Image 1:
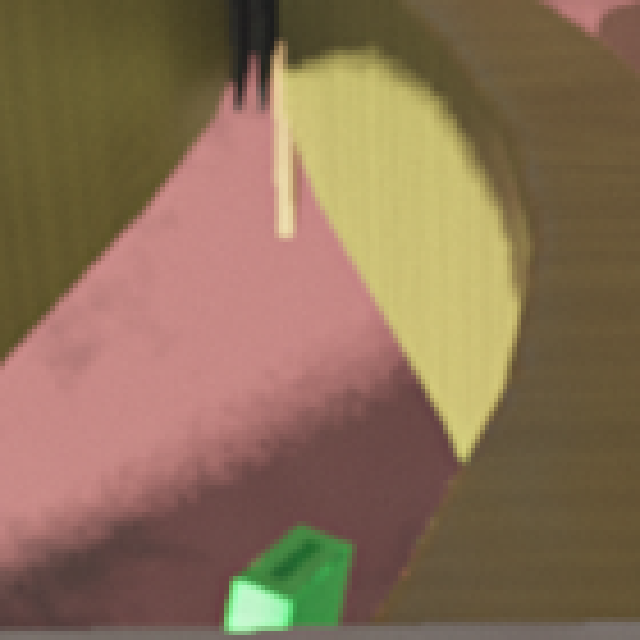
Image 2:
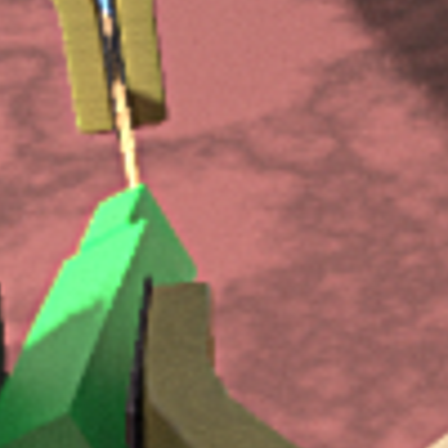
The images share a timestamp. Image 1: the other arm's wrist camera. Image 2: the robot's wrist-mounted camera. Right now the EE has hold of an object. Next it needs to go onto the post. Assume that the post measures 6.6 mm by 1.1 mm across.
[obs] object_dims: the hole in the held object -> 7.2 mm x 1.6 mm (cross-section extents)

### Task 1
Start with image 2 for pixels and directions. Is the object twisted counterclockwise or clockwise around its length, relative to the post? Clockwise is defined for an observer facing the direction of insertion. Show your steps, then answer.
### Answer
Across its leading end, its midline runs from [121, 192] to [177, 282]
Matched to the post, that would run from [142, 186] to [156, 288]
So it's rolled about 24° counterclockwise
Answer: counterclockwise
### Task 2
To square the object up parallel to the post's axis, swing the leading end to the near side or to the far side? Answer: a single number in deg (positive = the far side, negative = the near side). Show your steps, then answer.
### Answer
Leading end at [149, 238]
30 mm back along its center line: [107, 346]
If it were straight, that would be at [177, 377]
The difference has a component of 39.8 px to the near side
At about 10.0 px/mm, that's 39.8 / 10.0 = 4.0 mm
Its rear end leans asin(4.0 / 30) = 8° that way, so its leading end points to the far side
Answer: -8
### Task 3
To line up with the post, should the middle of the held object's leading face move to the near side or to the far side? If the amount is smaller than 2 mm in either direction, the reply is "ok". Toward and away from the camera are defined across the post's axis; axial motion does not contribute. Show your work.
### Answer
Image 2: leading end at [149, 238], post at [133, 173]
Image 1: leading end at [296, 560], post at [289, 218]
Let g be the gap along the axis, d the offset away from image 2's camera, and s the offset to the right in image 2
s ≈ 0.3 mm
In image 2 it looks 6.8 mm out along the axis: 0.38 g + 0.92 d = 6.8
In image 1 it looks 28.2 mm out along the axis: 0.89 g - 0.44 d + 0.07 s = 28.2
Solving: g = 29.3 mm, d = -4.7 mm
Answer: far side
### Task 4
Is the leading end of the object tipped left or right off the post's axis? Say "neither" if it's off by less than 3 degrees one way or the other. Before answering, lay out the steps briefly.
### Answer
Leading end at [149, 238]
30 mm back along its center line: [107, 346]
If it were straight, that would be at [177, 377]
The difference has a component of 62.0 px left
At about 11.43 px/mm, that's 62.0 / 11.43 = 5.4 mm
Its rear end leans asin(5.4 / 30) = 10° that way, so its leading end points right
Answer: right
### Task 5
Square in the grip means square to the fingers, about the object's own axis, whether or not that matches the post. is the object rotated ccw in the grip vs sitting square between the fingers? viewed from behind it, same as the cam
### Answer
yes
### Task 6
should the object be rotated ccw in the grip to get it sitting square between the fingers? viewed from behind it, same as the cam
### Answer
no
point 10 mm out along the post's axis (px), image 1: [293, 326]
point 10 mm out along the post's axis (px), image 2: [140, 206]
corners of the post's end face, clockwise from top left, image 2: [125, 147], [134, 146], [141, 198], [133, 199]
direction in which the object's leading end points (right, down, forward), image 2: [0.04, -0.38, 0.93]
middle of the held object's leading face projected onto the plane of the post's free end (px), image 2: [129, 135]
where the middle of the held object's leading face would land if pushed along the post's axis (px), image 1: [285, 245]
